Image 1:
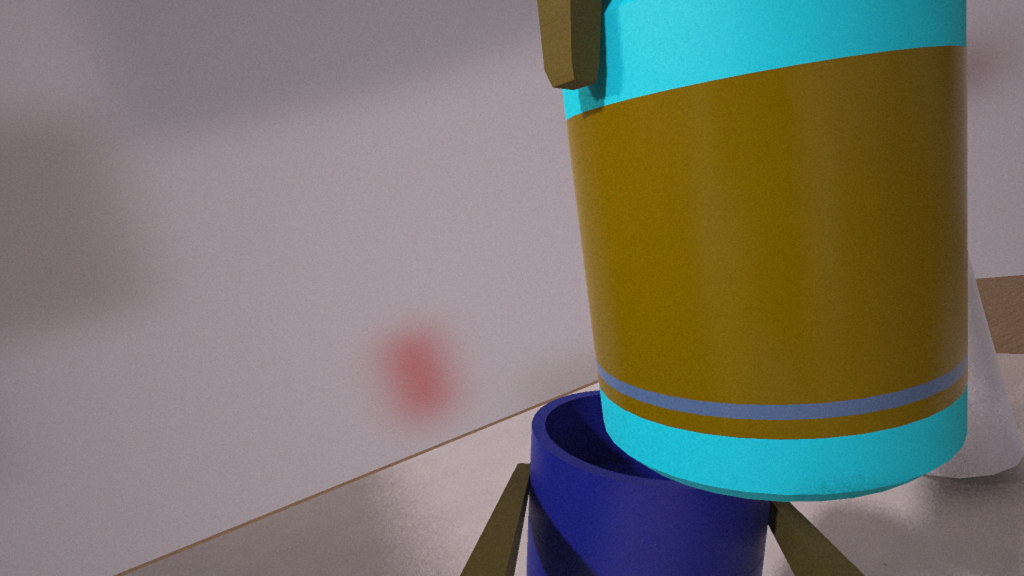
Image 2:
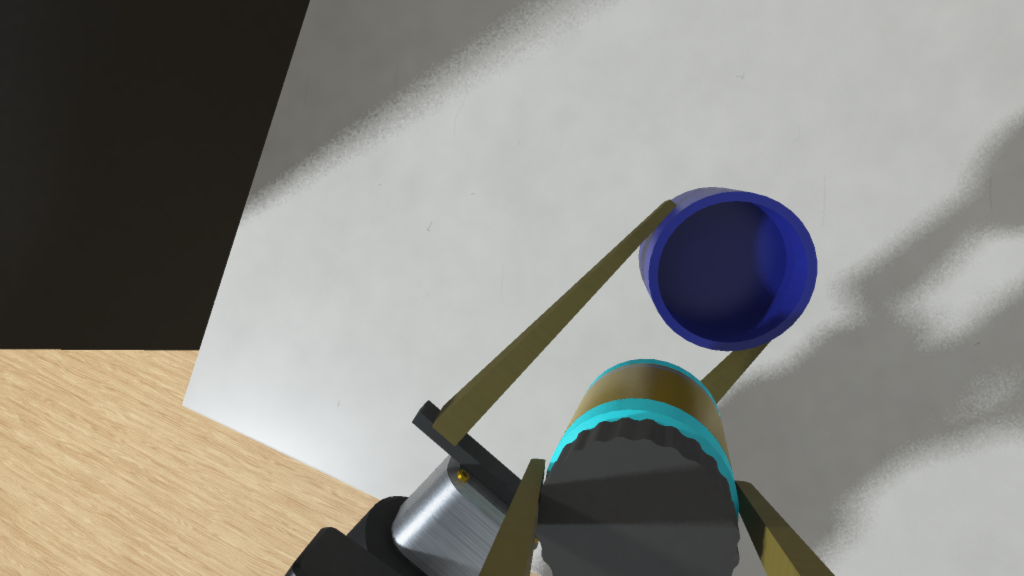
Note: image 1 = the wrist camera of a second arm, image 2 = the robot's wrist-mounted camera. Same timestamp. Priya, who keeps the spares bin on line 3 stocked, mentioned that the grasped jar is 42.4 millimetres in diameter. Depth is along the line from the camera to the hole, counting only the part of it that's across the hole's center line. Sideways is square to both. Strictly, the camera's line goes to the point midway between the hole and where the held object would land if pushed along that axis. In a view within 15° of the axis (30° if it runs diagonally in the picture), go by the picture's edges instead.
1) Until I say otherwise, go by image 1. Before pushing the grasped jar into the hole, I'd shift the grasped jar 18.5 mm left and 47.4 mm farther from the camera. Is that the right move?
No. Swing the grasped jar's rear end 9° right and 4° farther from the camera, pivoting on its leading end. Then make that move, and push it straight in.
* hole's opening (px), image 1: (648, 429)
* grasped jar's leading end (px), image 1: (765, 421)
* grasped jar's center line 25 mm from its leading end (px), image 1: (752, 235)
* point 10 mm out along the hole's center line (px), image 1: (651, 387)
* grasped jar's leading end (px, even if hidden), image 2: (648, 425)
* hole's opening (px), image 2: (731, 273)
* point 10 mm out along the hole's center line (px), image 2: (739, 279)
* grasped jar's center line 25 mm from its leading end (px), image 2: (643, 457)
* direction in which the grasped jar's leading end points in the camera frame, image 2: [0.27, -0.11, 0.96]
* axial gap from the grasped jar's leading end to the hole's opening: 23.4 mm
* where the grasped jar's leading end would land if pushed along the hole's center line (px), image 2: (641, 395)
